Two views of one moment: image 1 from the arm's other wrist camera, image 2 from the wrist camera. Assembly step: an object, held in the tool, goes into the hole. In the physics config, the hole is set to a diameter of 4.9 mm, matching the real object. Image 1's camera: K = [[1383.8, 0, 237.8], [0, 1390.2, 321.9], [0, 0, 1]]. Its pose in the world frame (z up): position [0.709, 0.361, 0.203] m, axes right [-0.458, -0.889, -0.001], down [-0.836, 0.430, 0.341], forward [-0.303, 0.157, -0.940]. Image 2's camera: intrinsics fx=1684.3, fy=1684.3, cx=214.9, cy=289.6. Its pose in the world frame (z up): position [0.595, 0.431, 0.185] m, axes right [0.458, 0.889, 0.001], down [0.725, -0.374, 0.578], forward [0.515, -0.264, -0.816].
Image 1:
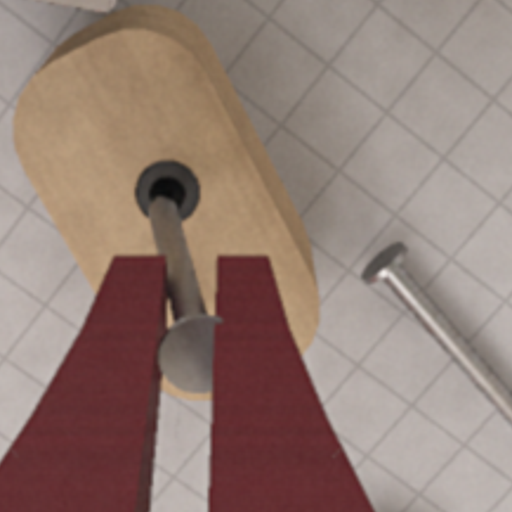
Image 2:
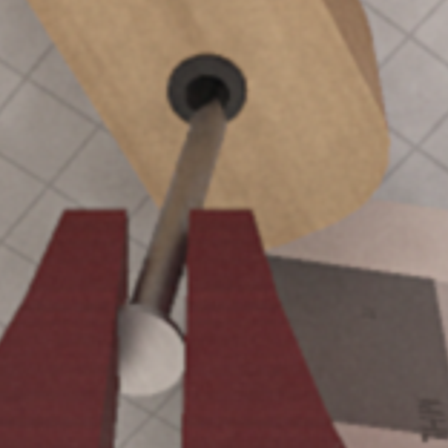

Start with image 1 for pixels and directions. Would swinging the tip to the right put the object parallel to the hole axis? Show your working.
Tip at (159, 198)
30 mm back along its center line: (181, 285)
If it were straight, that would be at (144, 268)
The difference has a component of 40.3 px to the right
At about 9.1 px/mm, that's 40.3 / 9.1 = 4.4 mm
Its tail end leans asin(4.4 / 30) = 8° that way, so its tip points to the left
Answer: Yes
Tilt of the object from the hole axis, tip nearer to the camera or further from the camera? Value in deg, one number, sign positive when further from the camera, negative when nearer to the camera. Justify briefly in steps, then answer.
Tip at (159, 198)
30 mm back along its center line: (181, 285)
If it were straight, that would be at (144, 268)
The difference has a component of 9.3 px further from the camera
At about 8.66 px/mm, that's 9.3 / 8.66 = 1.1 mm
Its tail end leans asin(1.1 / 30) = 2° that way, so its tip points nearer to the camera
Answer: -2
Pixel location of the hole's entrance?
(167, 194)
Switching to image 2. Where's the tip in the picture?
(216, 101)
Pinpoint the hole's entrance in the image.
(207, 94)
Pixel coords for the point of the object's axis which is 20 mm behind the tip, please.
(188, 190)
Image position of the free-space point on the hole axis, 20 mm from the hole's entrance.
(206, 194)
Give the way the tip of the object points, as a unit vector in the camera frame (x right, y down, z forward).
[0.14, -0.52, 0.84]
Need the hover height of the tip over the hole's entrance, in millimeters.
1.7 mm
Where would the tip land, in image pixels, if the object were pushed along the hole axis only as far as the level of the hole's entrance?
(216, 94)
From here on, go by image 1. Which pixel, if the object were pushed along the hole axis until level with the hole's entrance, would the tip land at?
(159, 195)
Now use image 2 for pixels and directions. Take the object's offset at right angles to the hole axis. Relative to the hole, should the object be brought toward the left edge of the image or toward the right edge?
It should be brought toward the left edge.
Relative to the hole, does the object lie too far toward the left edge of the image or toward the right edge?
It lies too far toward the right edge.
